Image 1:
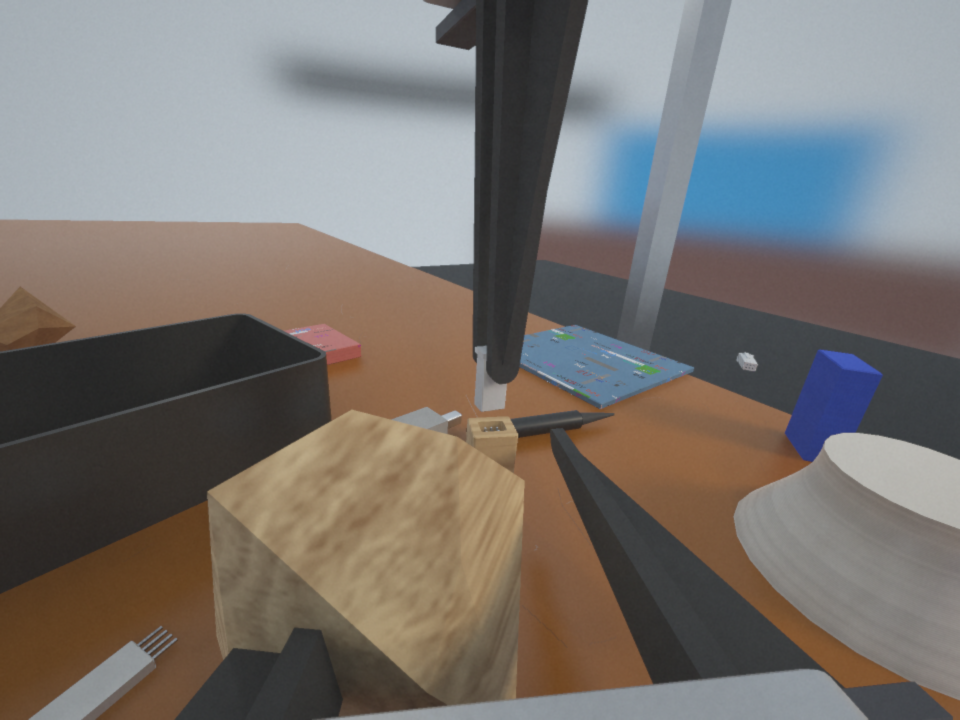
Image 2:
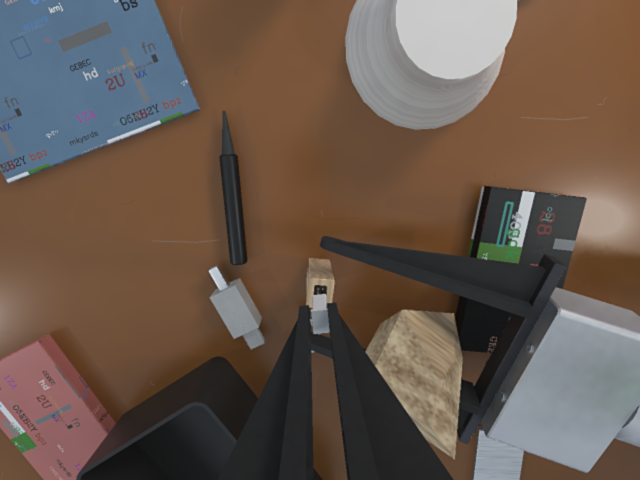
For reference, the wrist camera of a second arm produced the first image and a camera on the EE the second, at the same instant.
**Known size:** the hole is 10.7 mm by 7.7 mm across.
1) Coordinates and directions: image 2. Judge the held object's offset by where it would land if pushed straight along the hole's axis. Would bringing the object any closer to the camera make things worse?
No

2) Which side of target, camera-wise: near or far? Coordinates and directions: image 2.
Far.

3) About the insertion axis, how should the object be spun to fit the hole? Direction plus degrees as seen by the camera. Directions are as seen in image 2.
CW 11°

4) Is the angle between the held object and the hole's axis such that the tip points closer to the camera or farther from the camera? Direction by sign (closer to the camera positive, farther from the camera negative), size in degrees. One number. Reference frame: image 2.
0

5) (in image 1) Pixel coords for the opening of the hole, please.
(492, 426)

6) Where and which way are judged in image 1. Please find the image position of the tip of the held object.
(489, 406)

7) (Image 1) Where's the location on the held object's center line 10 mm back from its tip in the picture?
(491, 383)

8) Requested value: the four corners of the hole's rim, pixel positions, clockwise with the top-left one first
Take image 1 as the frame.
(477, 421), (502, 420), (507, 430), (481, 431)

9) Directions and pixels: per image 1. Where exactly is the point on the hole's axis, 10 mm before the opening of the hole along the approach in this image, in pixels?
(494, 404)

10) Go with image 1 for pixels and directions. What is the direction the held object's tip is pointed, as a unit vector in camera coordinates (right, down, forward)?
[-0.06, 0.93, 0.35]

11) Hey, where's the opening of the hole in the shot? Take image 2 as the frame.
(320, 294)

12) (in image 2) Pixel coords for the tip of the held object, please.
(320, 303)

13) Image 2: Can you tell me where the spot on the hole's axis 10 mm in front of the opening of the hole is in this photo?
(320, 300)

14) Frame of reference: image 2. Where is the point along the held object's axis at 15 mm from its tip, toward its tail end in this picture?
(320, 314)

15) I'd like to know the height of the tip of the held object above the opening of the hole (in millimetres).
9

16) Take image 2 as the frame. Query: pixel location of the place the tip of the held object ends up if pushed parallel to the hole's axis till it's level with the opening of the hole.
(319, 297)

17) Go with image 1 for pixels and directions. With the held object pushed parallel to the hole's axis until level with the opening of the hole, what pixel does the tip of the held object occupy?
(487, 426)
